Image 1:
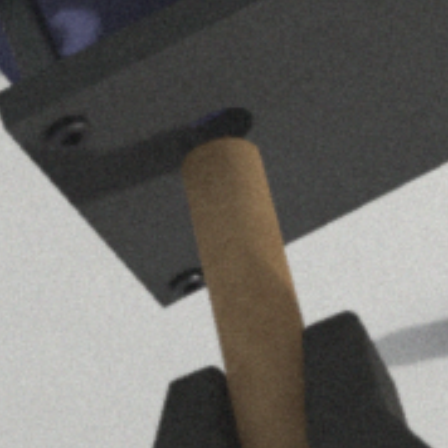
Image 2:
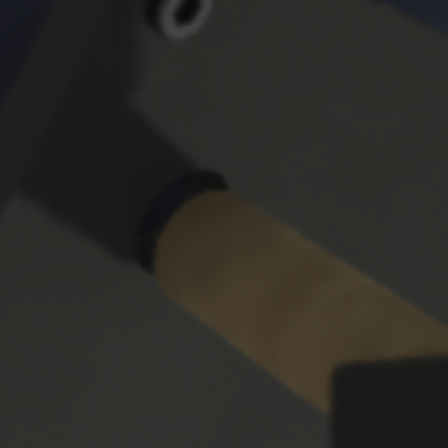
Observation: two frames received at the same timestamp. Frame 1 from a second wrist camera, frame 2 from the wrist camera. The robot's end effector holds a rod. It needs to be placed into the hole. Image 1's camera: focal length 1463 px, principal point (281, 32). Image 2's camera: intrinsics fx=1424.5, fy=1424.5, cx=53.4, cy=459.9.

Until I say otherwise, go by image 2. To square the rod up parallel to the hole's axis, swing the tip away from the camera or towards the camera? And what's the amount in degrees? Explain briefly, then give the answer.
If it were straight, the rod would be seen about 56° from end-on
It's seen about 45° from end-on
Its back end leans 56 - 45 = 11° towards the camera, so its tip points away from the camera
Answer: 11° towards

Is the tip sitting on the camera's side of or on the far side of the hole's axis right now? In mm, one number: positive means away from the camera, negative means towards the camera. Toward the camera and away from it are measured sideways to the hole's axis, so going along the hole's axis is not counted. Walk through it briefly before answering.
Image 2: tip at (196, 241), hole at (181, 222)
Image 1: tip at (218, 155), hole at (216, 133)
Let g be the gap along the axis, d the offset away from image 2's camera, and s the offset downward in image 2
s ≈ 0.4 mm
In image 2 it looks 1.9 mm out along the axis: 0.82 g + 0.58 d = 1.9
In image 1 it looks -0.9 mm across the axis (right is positive): 0.97 d - 0.24 s = -0.9
Solving: g = 2.9 mm, d = -0.8 mm
Answer: -0.8
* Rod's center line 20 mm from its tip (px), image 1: (252, 297)
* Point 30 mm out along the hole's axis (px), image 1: (317, 343)
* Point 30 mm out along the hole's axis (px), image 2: (446, 446)
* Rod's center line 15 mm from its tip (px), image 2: (314, 323)
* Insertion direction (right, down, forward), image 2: [-0.58, -0.62, 0.54]
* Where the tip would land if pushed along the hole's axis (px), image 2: (174, 222)
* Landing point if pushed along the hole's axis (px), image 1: (210, 137)
